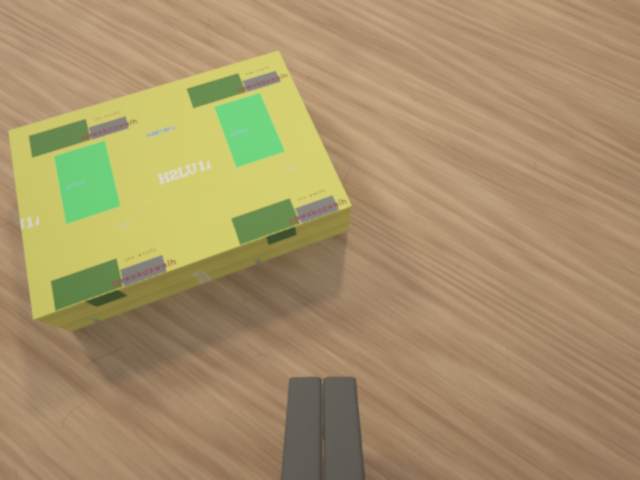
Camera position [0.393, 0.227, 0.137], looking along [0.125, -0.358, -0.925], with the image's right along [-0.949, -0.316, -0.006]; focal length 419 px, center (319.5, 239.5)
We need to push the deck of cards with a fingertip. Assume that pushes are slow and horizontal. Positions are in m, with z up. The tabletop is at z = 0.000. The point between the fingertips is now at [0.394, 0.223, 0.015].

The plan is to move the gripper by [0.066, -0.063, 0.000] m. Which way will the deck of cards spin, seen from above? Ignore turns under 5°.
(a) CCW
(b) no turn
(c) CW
a

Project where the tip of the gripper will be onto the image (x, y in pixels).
[198, 147]

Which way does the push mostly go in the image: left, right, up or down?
up
